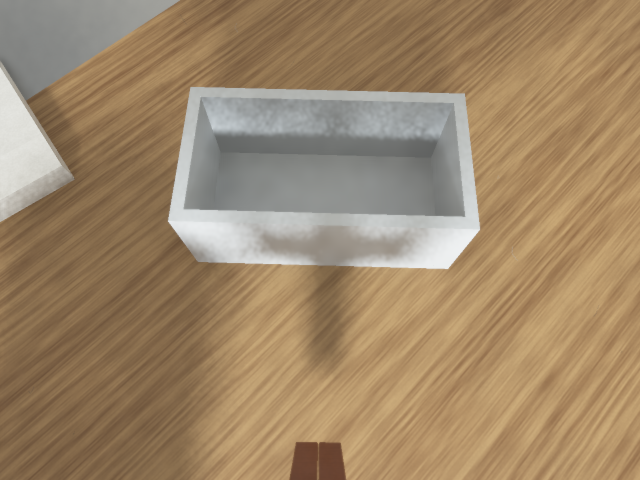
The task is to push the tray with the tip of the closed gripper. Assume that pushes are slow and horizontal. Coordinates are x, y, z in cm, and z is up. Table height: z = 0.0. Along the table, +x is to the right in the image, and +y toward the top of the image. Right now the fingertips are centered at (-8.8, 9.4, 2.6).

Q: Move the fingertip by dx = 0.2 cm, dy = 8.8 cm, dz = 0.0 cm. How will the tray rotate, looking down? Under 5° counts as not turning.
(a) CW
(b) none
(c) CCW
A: b

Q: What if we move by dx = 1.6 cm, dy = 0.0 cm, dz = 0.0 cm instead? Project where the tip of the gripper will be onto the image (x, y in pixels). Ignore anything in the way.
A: (379, 472)
